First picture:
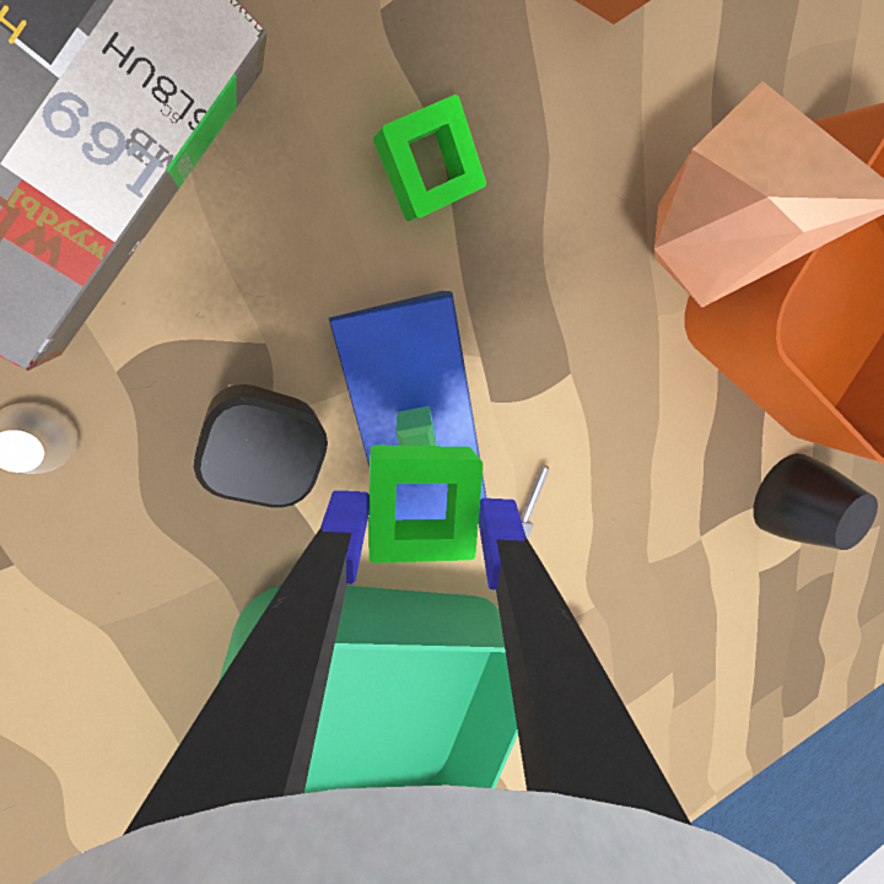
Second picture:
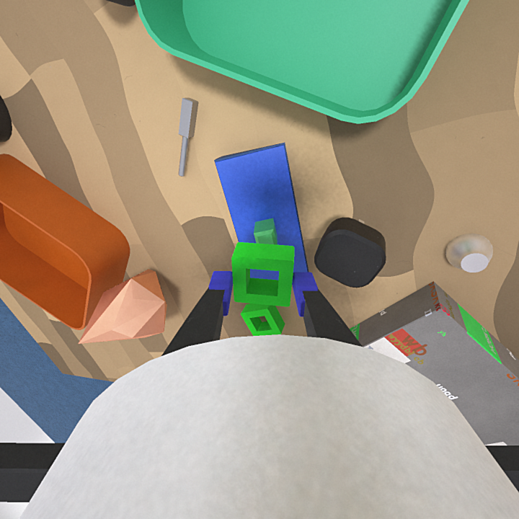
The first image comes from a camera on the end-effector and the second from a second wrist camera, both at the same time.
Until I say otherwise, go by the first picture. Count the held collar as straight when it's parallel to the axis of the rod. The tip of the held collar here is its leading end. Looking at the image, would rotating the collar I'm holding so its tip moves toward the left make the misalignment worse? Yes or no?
Yes
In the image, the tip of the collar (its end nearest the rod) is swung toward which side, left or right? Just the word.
left
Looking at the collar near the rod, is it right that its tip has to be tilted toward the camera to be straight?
Yes
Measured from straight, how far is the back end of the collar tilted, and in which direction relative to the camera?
7.3°, toward the camera
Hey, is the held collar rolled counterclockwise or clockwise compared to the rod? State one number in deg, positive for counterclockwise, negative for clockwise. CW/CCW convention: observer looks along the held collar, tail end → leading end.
-14.6
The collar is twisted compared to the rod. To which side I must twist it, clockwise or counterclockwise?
Counterclockwise
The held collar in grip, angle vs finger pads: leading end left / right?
Left
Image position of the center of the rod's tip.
[417, 446]
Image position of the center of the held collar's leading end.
[419, 493]
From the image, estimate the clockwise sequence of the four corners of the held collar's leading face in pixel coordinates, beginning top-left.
[370, 444], [472, 446], [465, 538], [368, 540]
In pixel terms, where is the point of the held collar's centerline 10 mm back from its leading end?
[424, 507]
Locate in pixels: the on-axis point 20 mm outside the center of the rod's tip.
[418, 471]
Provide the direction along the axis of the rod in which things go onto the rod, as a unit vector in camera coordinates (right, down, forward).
[-0.06, -0.39, 0.92]
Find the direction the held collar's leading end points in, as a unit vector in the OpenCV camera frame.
[-0.16, -0.26, 0.95]
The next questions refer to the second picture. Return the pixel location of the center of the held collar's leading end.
[264, 267]
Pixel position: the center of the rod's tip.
[265, 241]
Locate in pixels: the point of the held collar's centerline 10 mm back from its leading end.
[262, 278]
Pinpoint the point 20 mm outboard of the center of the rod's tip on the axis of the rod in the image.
[265, 255]
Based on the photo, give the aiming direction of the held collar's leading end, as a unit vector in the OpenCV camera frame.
[0.12, -0.57, 0.81]
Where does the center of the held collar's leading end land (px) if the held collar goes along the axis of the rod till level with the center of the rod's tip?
[265, 241]
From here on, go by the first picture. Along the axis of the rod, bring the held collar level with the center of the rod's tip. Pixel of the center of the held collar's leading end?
[417, 447]
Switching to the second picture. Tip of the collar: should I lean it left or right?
Left.
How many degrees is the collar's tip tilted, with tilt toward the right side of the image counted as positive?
5.2°
